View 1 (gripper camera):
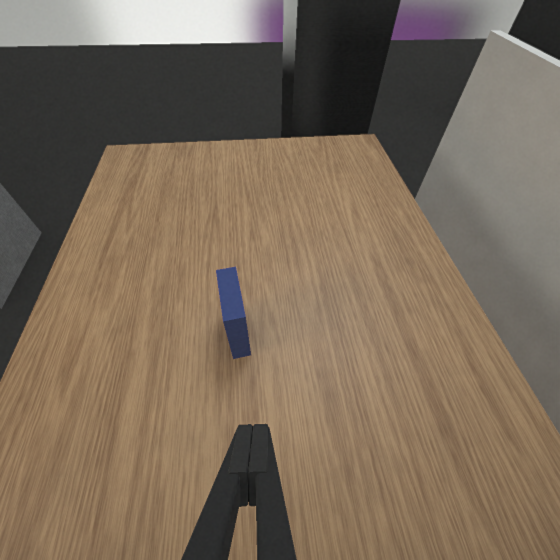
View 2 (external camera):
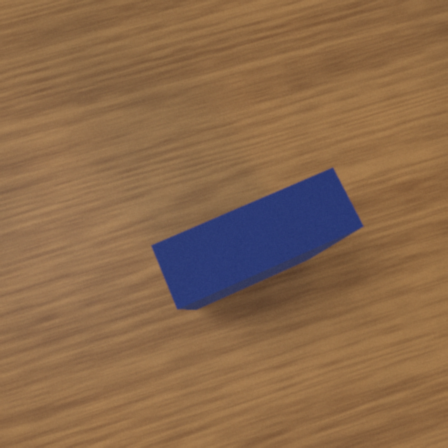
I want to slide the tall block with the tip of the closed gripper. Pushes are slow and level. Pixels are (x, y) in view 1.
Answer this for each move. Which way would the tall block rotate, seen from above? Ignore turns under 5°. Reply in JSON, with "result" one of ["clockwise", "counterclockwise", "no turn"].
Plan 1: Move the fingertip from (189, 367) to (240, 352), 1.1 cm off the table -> {"result": "counterclockwise"}
